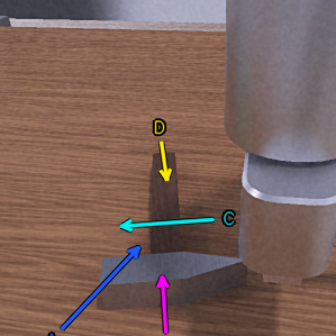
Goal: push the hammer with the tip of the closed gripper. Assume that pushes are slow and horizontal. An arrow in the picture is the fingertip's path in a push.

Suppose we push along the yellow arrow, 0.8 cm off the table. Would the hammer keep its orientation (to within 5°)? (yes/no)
yes
